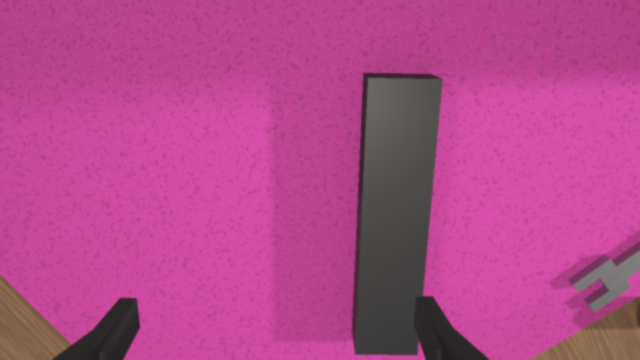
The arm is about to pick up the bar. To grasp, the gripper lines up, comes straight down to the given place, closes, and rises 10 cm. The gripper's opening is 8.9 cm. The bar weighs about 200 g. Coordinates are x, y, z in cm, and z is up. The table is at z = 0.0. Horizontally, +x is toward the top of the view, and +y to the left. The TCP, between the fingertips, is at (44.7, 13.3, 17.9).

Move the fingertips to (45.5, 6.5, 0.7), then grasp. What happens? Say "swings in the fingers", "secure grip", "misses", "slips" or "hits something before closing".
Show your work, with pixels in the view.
Open fingertips: (328, 151) and (467, 151)
Their height above the table: 0.7 cm
Way in: clear.
The fingers overlap it by 2.1 cm from their tips.
Width at the pads: 4.2 cm
Once gripped, the pads press on it head-on.
Weight: about 200 g
Center of mass: (391, 220), 4.4 cm horizontally from the middle of where it's gripped
The pads can hold that.
Answer: secure grip

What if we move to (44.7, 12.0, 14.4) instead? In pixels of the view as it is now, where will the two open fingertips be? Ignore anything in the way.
(202, 262) and (431, 261)

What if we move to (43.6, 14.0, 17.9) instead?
(122, 341) and (393, 339)

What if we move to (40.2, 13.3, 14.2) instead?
(178, 357) and (391, 355)

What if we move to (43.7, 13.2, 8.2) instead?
(202, 223) and (377, 223)

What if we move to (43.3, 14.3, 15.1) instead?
(140, 304) and (372, 303)

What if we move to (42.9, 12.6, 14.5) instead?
(188, 306) and (412, 304)
